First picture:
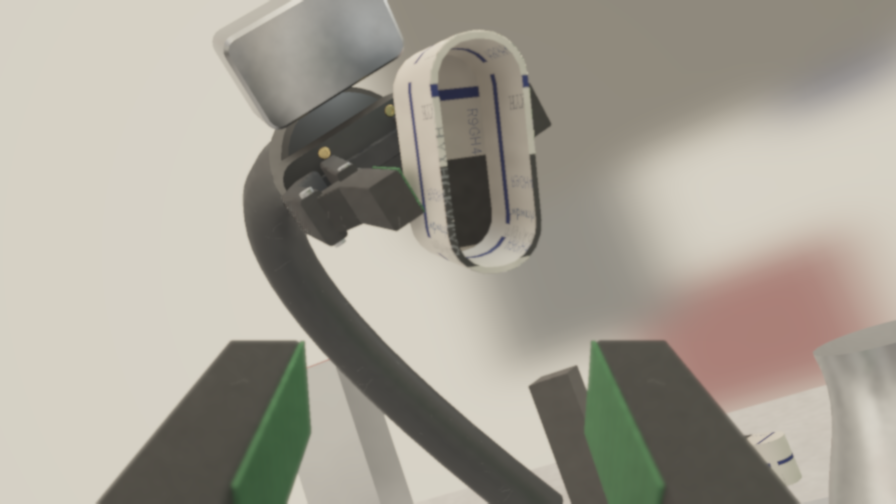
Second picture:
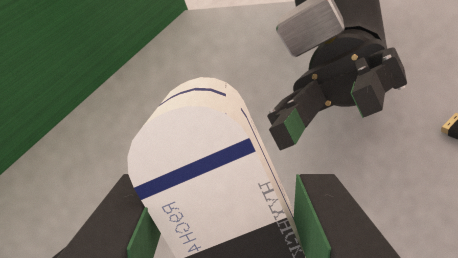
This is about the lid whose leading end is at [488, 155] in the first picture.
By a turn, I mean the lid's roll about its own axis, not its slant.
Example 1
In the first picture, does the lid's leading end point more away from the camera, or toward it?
toward
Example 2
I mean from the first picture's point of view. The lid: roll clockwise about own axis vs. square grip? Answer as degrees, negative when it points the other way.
+25
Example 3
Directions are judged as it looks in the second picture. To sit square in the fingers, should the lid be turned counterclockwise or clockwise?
clockwise
